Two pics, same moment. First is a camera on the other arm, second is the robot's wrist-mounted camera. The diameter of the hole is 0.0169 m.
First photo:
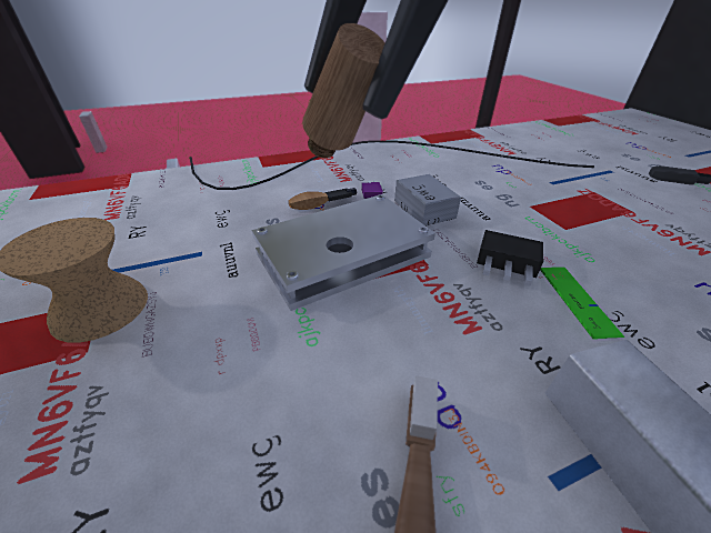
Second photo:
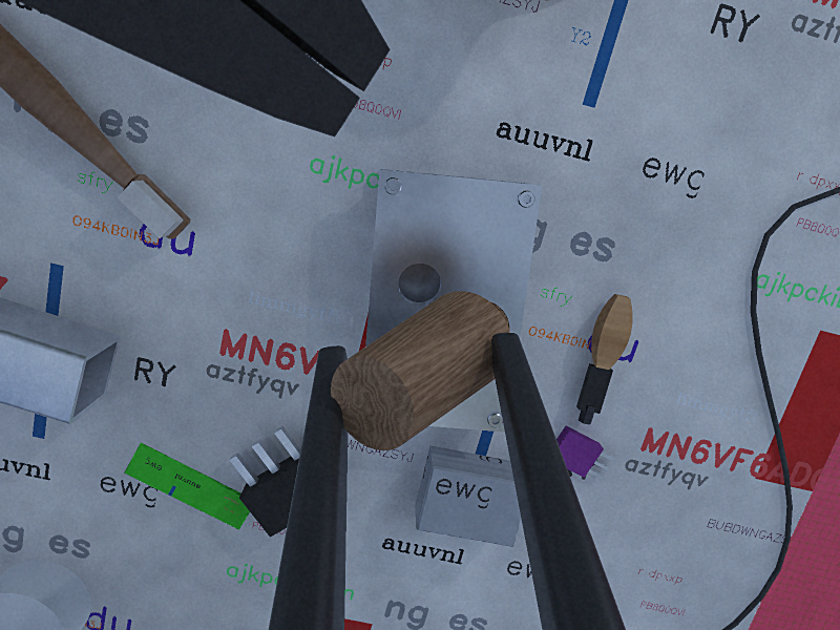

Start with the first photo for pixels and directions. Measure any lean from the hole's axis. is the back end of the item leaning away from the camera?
no

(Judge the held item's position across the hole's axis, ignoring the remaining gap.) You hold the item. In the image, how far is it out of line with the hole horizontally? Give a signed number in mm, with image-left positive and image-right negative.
+9 mm

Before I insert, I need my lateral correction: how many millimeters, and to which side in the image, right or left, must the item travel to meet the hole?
9 mm, right

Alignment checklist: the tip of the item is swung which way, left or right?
left

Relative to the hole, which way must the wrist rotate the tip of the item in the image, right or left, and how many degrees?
Right, 19 degrees

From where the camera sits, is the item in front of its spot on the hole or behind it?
behind

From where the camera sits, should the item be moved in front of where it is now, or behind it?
in front
